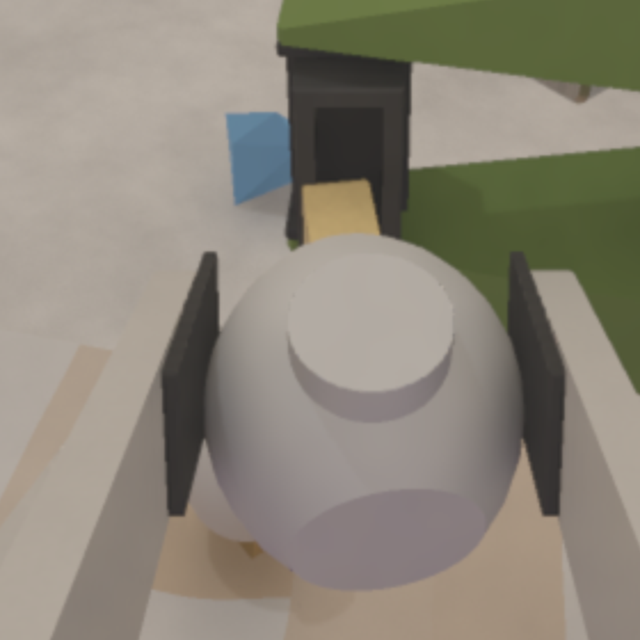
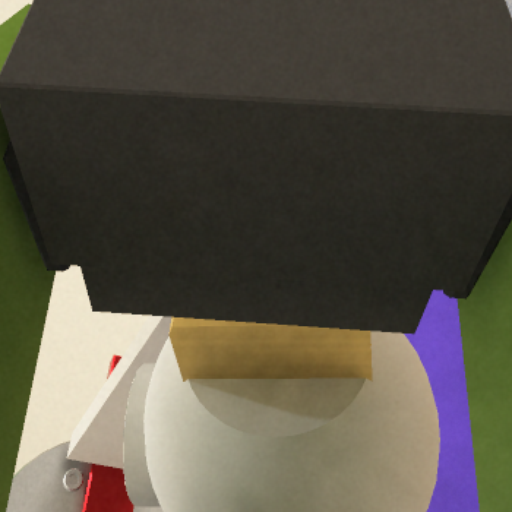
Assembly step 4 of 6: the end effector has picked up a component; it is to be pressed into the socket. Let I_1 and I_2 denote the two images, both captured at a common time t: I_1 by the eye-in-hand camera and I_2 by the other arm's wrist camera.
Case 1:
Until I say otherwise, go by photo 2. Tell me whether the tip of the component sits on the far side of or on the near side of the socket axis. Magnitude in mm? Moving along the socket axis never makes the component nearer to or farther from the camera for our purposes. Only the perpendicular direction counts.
Far side, 1.8 mm
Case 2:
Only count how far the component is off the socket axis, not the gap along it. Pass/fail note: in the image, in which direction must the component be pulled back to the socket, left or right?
Left
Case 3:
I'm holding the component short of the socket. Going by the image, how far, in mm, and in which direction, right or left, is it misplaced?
1.6 mm, right
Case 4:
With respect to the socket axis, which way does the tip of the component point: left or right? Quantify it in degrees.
Left, 9.2 degrees
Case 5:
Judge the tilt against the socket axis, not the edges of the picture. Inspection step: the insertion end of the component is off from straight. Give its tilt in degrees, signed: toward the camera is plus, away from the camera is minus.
-8.4°
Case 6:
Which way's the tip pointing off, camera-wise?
Away from the camera.
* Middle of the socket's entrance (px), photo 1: [348, 172]
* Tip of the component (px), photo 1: [335, 234]
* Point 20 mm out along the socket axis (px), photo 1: [347, 268]
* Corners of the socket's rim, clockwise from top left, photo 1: [313, 107], [383, 107], [381, 233], [316, 233]
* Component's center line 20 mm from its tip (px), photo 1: [356, 360]
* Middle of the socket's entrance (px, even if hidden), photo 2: [255, 248]
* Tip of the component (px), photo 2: [267, 293]
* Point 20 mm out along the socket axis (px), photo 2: [249, 342]
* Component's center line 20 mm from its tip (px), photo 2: [284, 395]
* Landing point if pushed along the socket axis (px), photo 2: [273, 233]
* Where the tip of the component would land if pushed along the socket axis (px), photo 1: [336, 182]
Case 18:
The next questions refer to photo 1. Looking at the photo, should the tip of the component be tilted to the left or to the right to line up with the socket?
To the right.
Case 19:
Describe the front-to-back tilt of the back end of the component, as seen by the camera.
Leaning away from the camera
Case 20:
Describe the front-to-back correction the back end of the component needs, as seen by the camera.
Leaning toward the camera
